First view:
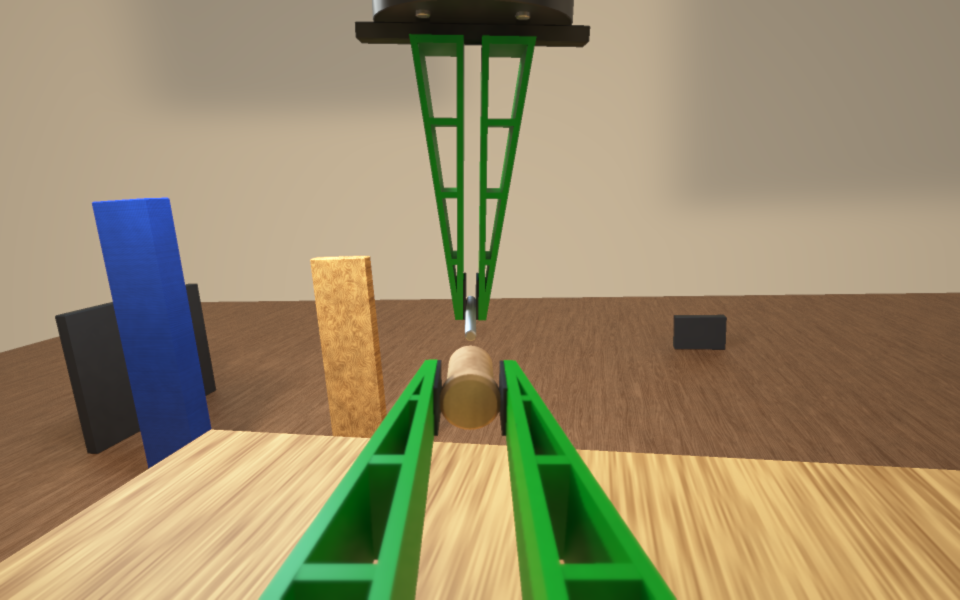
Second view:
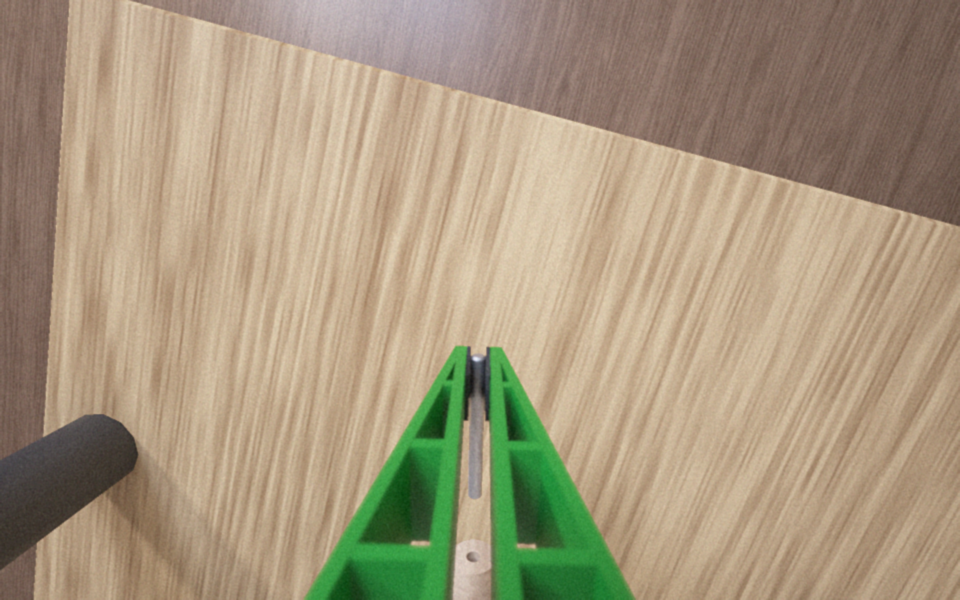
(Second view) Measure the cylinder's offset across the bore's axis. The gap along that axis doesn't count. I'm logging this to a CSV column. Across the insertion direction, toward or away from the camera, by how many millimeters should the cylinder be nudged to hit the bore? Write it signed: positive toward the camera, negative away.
-0.9
